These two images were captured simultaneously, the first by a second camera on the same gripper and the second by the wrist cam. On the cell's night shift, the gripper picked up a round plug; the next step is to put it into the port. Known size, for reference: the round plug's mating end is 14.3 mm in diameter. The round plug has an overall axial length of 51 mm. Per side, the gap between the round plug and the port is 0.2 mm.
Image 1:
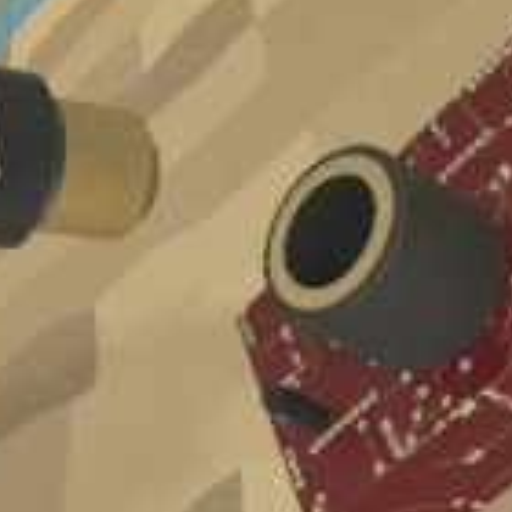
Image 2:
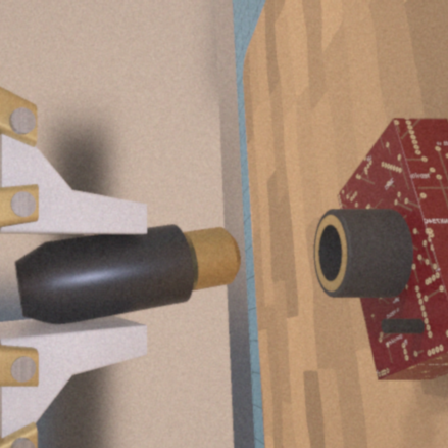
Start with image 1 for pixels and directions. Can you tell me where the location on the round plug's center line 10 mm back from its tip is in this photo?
(52, 165)
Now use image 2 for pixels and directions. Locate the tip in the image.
(230, 254)
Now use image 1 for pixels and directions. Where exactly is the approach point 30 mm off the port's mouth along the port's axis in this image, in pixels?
(120, 121)
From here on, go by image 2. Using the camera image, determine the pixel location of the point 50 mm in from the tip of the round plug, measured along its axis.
(24, 288)
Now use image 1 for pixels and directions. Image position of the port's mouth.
(328, 230)
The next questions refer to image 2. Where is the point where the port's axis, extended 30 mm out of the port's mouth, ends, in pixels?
(214, 253)
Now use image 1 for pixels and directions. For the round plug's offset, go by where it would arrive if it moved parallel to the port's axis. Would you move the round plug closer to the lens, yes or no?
No
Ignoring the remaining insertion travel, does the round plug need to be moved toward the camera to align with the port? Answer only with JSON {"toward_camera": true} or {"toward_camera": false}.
{"toward_camera": false}
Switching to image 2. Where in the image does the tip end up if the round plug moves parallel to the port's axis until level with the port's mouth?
(339, 254)
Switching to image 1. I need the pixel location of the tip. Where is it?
(136, 177)
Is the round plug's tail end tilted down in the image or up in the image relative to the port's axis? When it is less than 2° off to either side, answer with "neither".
Down
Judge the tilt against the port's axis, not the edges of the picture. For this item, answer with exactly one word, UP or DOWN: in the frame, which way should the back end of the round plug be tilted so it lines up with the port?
UP
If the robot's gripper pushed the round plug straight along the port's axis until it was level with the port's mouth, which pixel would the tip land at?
(325, 274)
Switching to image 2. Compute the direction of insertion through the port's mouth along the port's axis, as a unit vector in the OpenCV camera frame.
[1.00, 0.00, 0.01]
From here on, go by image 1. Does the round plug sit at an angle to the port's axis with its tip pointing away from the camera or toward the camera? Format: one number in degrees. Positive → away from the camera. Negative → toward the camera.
+3
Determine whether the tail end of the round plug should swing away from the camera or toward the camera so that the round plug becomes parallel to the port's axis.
Away
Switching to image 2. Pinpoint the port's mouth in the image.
(329, 253)
